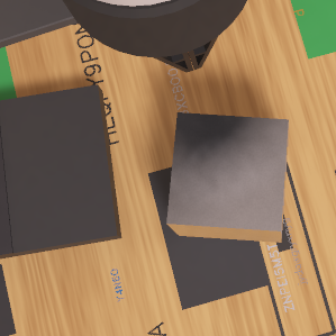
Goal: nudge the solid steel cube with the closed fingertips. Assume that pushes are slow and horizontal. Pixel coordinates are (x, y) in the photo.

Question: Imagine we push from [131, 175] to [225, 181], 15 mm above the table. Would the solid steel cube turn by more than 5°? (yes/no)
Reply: no
